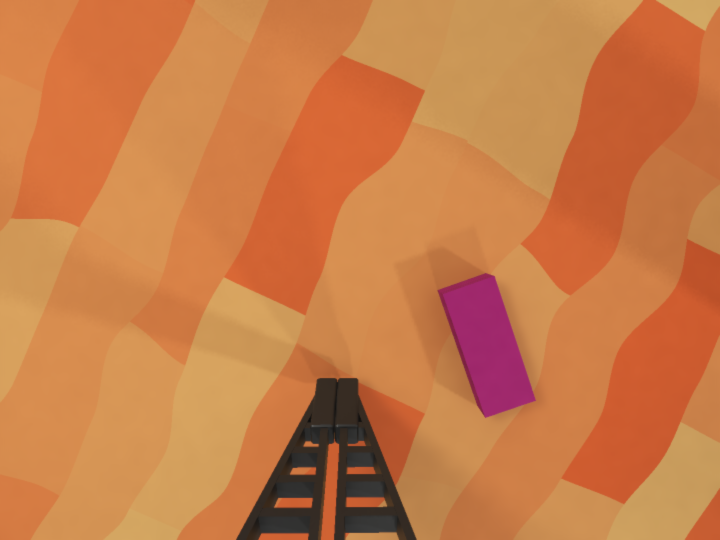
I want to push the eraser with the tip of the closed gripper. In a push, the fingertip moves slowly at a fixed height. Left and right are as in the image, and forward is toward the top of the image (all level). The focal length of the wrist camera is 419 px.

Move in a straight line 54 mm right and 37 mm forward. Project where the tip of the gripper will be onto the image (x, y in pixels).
[470, 297]

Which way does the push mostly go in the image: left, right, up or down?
right

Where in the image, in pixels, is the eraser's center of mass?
[485, 344]

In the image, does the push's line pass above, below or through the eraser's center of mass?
Above it

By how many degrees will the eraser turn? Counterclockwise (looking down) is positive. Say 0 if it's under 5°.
-36

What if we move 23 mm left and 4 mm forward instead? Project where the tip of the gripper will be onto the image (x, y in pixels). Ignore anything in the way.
[282, 376]

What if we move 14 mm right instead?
[371, 386]
